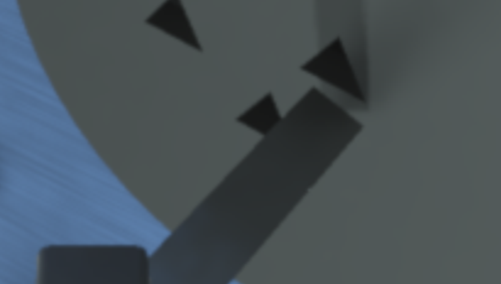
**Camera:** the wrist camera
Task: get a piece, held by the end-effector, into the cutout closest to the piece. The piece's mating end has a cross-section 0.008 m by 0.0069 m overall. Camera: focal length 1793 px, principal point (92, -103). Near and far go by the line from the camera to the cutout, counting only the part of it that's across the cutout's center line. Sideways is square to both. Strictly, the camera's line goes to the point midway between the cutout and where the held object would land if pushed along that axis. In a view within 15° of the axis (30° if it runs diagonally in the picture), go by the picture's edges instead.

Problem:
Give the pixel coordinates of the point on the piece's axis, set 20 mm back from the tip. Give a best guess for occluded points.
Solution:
(266, 187)
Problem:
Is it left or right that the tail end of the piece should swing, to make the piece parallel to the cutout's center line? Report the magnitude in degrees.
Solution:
0 degrees
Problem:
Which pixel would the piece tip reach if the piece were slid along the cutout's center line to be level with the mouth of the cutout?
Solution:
(341, 105)
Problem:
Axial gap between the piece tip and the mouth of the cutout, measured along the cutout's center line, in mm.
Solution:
2.8 mm
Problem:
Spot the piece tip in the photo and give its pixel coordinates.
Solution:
(329, 118)
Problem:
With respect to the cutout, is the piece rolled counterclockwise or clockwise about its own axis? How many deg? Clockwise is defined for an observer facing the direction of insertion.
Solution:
42 degrees counterclockwise
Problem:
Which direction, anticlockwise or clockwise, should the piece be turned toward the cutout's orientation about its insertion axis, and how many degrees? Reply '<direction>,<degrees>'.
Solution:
clockwise,42
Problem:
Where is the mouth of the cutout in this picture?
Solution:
(334, 69)
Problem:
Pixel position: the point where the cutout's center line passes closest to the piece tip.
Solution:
(322, 81)
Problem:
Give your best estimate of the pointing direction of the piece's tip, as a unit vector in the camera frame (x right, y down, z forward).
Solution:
[0.47, -0.29, 0.83]
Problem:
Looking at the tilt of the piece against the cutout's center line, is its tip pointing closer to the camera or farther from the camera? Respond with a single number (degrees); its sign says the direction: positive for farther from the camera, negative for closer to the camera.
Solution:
+19
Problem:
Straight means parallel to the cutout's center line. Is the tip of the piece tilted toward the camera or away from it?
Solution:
away
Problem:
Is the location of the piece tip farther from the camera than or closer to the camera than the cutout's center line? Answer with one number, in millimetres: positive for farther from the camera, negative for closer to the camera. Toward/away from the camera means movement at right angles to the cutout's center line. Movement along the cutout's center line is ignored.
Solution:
+4.3
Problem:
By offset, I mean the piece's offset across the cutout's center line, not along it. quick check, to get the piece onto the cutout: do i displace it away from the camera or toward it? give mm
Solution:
toward the camera, 4.3 mm
